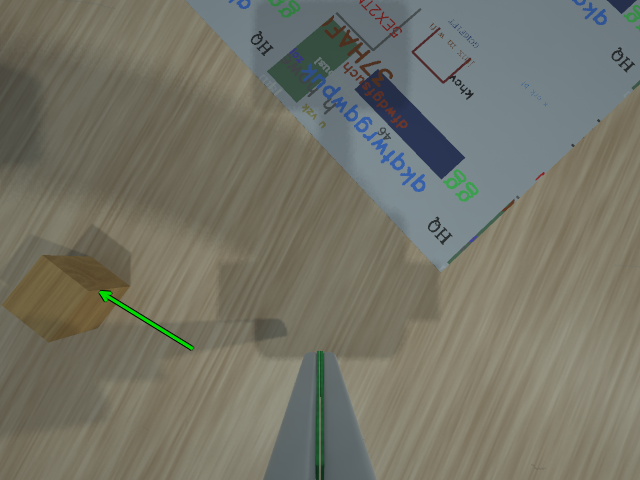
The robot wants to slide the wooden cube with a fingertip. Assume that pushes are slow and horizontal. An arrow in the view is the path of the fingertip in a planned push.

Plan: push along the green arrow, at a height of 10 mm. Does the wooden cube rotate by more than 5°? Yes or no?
Yes

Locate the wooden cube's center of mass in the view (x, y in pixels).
[72, 294]
